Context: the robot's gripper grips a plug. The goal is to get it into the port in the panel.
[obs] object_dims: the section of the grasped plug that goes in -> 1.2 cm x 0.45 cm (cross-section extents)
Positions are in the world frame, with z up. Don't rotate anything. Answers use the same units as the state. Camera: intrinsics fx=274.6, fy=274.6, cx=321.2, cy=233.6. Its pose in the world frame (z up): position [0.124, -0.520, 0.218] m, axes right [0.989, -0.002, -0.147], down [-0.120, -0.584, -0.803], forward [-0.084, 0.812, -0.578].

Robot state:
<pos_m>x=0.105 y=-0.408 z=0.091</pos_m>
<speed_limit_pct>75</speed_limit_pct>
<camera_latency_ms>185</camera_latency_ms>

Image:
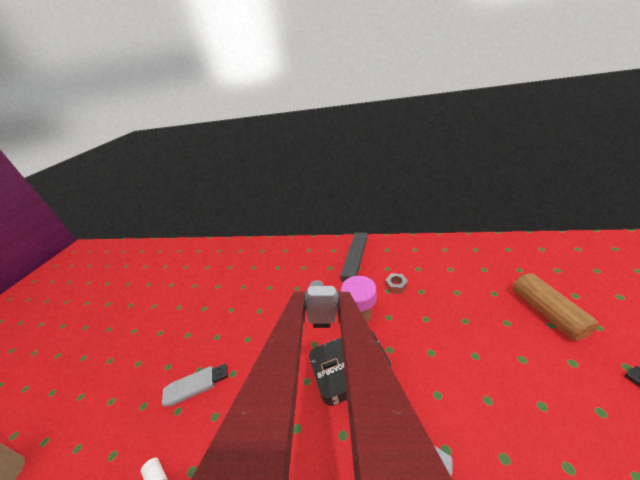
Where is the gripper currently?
x=0.105 y=-0.408 z=0.091
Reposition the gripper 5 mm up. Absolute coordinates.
x=0.105 y=-0.408 z=0.096
